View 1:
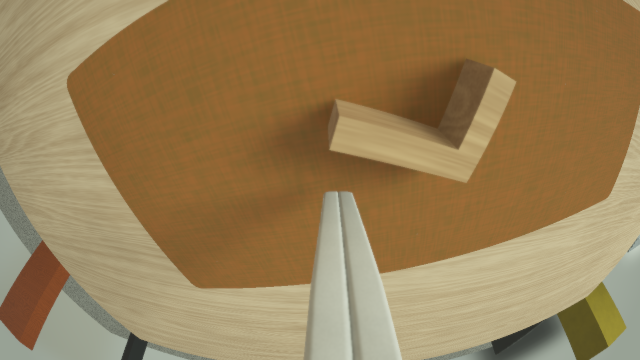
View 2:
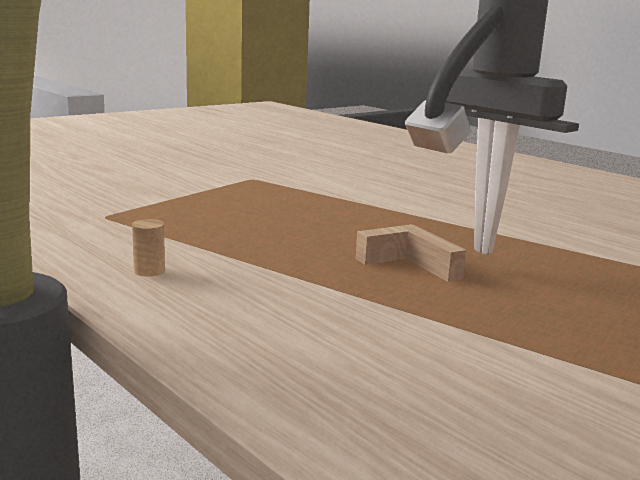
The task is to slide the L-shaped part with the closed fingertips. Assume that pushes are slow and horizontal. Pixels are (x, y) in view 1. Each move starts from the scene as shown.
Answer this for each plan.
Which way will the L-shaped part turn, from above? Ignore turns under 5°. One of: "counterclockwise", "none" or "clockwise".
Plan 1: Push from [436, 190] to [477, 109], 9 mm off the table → counterclockwise
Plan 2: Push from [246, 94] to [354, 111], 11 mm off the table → none
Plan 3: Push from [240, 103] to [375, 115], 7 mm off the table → none
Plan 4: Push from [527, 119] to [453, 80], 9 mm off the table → counterclockwise
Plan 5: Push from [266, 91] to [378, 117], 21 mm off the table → none
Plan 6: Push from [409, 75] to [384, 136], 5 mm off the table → counterclockwise
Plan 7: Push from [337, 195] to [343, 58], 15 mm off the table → clockwise
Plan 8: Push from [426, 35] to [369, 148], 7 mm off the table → counterclockwise
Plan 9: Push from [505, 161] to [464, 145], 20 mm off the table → none
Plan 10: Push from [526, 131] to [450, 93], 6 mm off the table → counterclockwise
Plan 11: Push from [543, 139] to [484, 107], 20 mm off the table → counterclockwise
